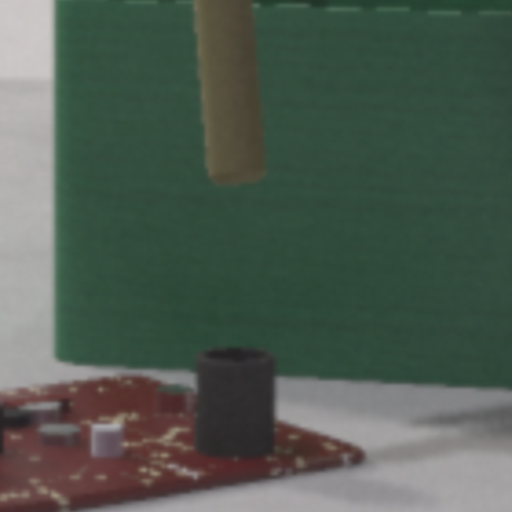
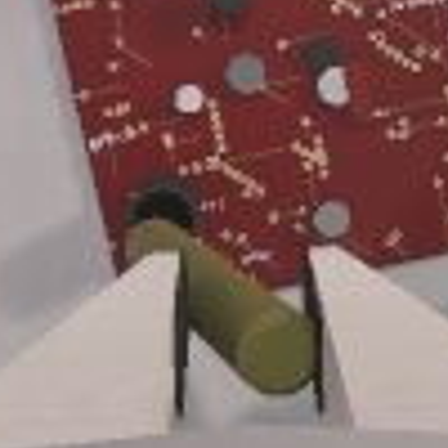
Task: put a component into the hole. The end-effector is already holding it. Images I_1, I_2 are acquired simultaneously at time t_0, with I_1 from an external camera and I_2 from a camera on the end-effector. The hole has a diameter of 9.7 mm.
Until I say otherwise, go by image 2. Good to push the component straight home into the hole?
Not yet. Tilt the component's tail end 14° to the left, pivoting on its tip. Then slide it straight in.
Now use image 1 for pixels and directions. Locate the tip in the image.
(237, 182)
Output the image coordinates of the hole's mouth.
(235, 354)
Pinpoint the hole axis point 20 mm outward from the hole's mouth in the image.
(237, 222)
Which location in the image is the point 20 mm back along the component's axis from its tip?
(226, 47)
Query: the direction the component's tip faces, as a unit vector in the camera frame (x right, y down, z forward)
[0.08, 1.00, -0.02]
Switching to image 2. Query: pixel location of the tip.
(153, 247)
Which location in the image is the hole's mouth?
(163, 221)
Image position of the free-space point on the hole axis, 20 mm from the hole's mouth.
(155, 240)
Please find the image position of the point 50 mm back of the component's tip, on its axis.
(244, 323)
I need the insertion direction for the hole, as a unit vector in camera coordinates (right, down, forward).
[0.01, -0.14, 0.99]
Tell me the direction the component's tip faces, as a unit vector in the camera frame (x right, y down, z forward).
[-0.24, -0.14, 0.96]
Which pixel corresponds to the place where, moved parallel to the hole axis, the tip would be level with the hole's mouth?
(163, 221)
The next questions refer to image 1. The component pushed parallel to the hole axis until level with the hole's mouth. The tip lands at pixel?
(235, 354)
